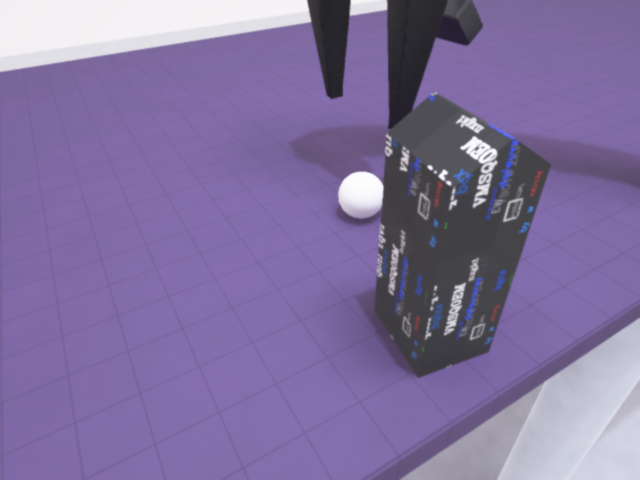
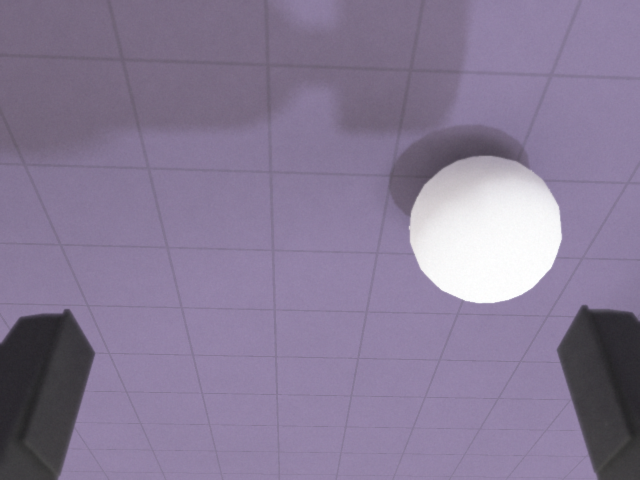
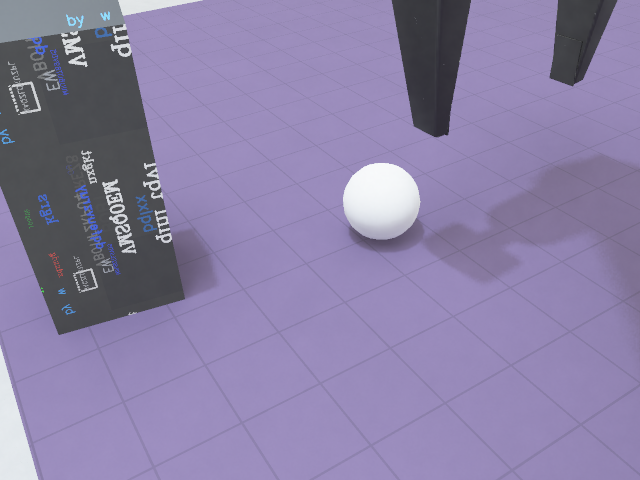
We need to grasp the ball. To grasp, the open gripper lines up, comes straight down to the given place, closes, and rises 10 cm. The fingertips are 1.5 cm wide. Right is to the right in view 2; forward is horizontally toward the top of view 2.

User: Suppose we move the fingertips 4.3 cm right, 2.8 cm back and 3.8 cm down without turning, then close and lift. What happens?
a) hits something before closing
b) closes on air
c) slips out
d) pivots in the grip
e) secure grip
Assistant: c
